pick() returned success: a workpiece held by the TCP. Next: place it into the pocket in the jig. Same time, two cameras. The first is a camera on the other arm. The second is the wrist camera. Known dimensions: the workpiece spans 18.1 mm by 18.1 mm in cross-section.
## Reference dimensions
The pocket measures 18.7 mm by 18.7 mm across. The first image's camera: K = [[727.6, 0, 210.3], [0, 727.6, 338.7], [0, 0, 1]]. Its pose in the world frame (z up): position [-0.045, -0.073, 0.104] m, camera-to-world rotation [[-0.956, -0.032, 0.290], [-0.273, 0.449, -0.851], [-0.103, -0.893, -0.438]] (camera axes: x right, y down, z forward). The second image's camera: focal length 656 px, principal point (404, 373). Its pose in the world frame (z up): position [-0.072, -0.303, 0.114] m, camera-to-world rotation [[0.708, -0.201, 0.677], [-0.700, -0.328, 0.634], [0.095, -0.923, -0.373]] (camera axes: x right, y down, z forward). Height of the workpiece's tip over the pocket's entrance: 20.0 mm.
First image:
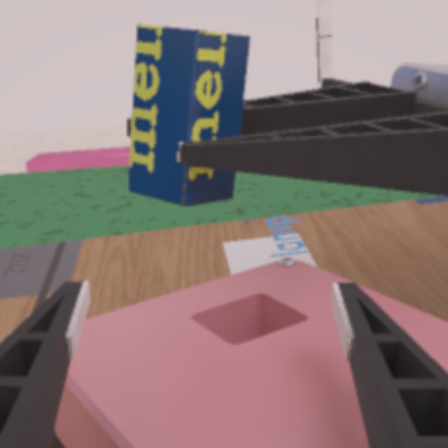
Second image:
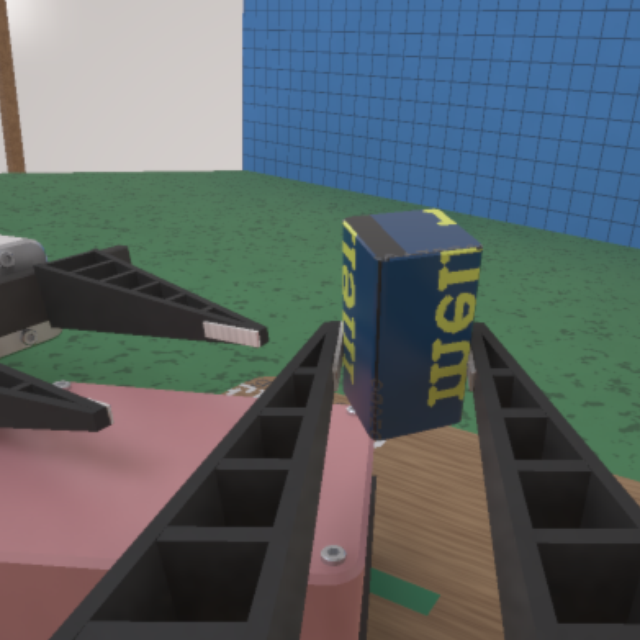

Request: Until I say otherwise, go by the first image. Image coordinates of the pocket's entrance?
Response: (248, 317)

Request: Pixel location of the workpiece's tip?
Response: (181, 195)

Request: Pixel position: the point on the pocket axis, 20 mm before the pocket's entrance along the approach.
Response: (240, 223)

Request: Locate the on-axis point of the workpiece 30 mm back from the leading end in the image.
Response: (192, 53)

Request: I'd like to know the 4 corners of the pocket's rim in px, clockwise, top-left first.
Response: (187, 316), (261, 291), (312, 318), (233, 346)

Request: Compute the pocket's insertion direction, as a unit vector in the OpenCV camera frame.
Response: [0.10, 0.89, 0.44]

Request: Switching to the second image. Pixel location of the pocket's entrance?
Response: (250, 478)

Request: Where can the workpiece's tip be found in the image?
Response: (400, 405)

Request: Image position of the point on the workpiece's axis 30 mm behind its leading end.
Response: (409, 258)

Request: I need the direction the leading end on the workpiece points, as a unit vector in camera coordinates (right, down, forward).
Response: [-0.05, 0.83, 0.56]

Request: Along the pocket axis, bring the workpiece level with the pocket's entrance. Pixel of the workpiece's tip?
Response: (391, 495)

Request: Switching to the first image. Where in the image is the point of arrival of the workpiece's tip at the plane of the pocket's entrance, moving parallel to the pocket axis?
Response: (191, 277)

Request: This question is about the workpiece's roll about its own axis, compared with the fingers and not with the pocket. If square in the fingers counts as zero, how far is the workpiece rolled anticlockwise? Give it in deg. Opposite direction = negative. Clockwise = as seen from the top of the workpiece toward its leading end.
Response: +22.6

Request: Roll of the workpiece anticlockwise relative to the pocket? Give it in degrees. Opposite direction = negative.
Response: +23.0

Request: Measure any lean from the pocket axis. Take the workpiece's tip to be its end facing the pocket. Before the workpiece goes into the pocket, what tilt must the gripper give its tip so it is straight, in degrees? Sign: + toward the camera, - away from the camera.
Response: -3.3°

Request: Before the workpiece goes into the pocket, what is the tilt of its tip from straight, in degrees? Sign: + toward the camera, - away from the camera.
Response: +3.3°

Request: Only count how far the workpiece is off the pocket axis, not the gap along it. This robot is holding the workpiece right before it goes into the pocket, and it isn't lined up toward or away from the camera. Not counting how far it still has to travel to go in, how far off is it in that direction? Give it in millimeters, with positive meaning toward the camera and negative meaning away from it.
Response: -26.3 mm

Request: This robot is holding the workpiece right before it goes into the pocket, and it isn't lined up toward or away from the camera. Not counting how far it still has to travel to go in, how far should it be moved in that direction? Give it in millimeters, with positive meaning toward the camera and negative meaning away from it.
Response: +26.3 mm

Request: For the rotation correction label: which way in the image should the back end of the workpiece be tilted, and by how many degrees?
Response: Left, 11.5°
